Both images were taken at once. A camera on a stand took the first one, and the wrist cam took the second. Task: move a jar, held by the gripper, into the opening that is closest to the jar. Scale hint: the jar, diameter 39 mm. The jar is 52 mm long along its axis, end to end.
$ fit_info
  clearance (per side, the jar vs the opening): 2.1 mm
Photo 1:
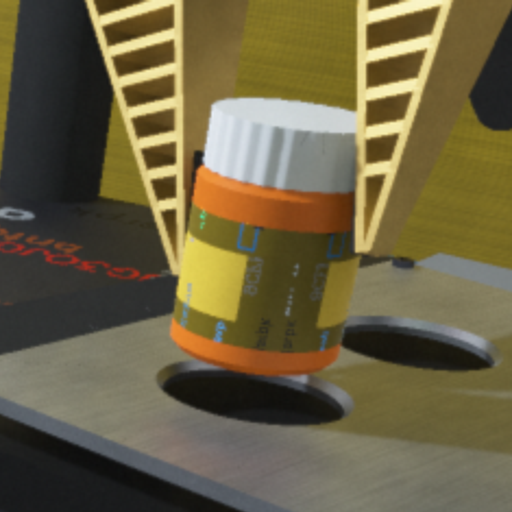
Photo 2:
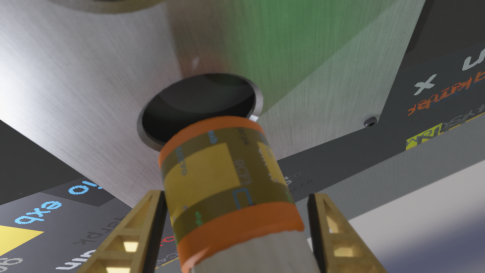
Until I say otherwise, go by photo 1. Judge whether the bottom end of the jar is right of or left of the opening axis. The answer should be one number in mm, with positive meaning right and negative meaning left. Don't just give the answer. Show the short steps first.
Leading end at (252, 351), opening at (254, 390)
Gap along the axis ≈ 10.0 mm
Pushed straight in, it lands at (244, 393)
Its miss has a component of 9.7 px left
Scale that way ≈ 4.27 px/mm
Offset = 9.7 / 4.27 = 2.3 mm
=> -2.3

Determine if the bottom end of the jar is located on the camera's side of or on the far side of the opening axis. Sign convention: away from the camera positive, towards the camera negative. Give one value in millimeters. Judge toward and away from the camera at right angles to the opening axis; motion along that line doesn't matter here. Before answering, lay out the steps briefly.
Photo 1: leading end at (252, 351), opening at (254, 390)
Photo 2: leading end at (211, 146), opening at (203, 119)
Let g be the gap along the axis, d the offset away from photo 1's camera, and s the offset to the right in photo 1
s ≈ -2.3 mm
In photo 1 it looks 8.7 mm out along the axis: 0.96 g + 0.29 d = 8.7
In photo 2 it looks 10.3 mm out along the axis: 0.82 g - 0.47 d - 0.34 s = 10.3
Solving: g = 9.9 mm, d = -2.9 mm
=> -2.9
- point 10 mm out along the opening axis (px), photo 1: (262, 349)
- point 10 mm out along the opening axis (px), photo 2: (210, 141)
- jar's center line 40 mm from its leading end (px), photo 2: (247, 256)
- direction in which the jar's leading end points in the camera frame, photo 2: [-0.31, -0.80, 0.51]
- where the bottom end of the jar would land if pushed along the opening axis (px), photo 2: (204, 124)

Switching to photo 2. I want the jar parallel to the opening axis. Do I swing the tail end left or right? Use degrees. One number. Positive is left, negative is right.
0
